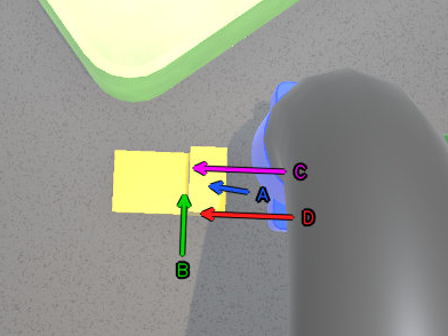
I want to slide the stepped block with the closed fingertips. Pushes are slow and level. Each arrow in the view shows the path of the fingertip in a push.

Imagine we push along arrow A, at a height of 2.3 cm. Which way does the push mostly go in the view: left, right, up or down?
left

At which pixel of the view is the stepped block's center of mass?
(185, 182)

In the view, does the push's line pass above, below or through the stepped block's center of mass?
Through it

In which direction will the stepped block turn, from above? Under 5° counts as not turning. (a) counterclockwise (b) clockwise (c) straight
c
